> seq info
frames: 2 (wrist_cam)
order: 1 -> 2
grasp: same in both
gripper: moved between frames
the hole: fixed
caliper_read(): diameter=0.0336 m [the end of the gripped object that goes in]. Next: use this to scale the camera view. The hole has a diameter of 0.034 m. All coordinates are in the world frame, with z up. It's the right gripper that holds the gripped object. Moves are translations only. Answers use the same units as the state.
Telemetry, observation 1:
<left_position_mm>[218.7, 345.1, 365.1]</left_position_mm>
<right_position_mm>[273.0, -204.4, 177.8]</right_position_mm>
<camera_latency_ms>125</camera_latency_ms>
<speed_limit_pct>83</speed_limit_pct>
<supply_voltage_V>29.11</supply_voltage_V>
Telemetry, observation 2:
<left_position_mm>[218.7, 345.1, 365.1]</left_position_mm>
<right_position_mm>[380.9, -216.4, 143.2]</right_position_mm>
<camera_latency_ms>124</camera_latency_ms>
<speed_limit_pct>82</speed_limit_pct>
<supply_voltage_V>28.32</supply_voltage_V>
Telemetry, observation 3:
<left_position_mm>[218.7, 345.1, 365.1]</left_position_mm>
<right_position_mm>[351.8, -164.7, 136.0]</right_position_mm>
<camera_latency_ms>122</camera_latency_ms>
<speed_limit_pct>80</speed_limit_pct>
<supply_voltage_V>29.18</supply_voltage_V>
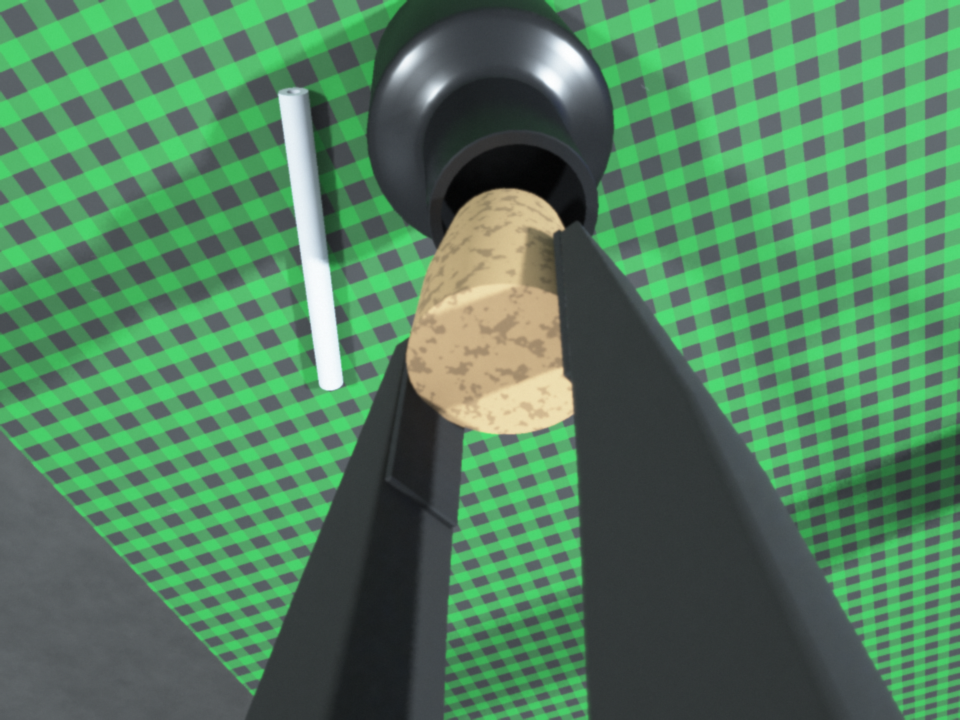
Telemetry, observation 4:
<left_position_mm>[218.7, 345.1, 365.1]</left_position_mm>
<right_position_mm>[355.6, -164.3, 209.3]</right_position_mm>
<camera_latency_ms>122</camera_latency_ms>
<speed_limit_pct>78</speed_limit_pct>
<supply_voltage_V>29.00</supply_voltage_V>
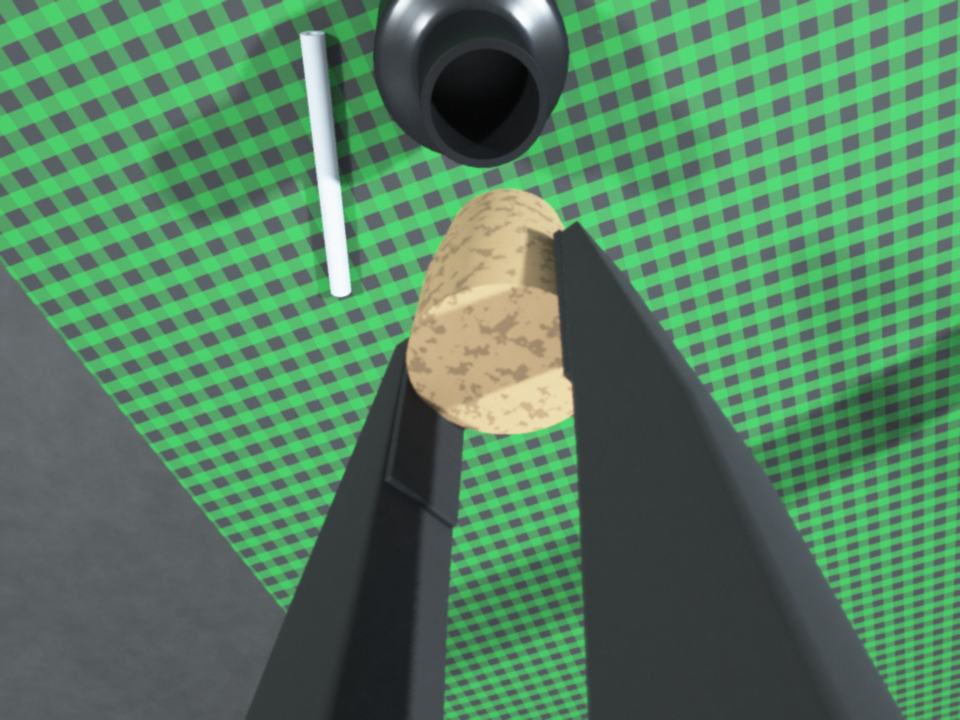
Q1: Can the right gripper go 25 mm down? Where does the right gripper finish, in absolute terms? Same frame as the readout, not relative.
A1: [355.6, -164.3, 184.3]

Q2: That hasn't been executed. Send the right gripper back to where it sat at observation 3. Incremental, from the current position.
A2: [-3.8, -0.4, -73.3]
